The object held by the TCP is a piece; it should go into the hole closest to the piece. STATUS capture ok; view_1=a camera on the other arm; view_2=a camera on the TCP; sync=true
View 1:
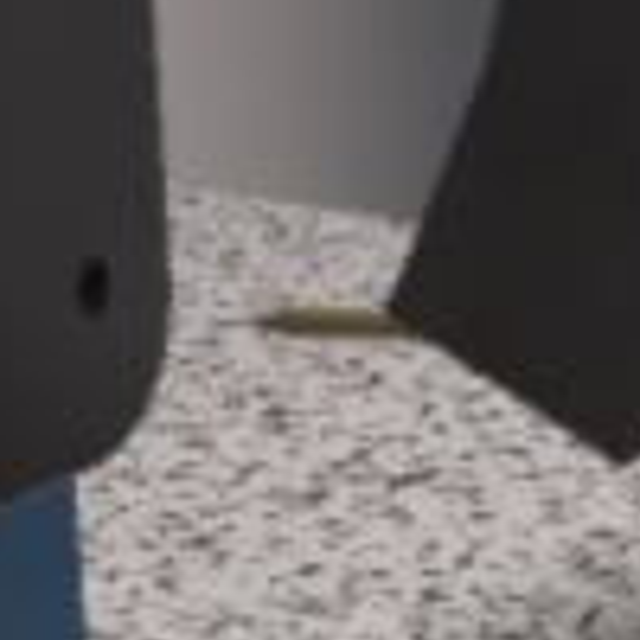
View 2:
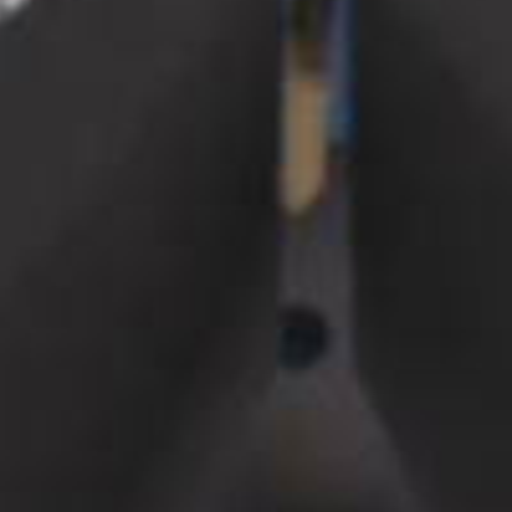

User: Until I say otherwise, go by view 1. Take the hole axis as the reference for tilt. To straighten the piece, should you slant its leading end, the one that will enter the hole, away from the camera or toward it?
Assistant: toward
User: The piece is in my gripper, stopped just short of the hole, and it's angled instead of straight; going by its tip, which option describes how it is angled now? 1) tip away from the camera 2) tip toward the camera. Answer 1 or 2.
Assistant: 1
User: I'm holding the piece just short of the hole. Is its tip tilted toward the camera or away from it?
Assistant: Away from the camera.
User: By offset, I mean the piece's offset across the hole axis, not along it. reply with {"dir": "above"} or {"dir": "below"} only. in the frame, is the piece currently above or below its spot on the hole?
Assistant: {"dir": "below"}
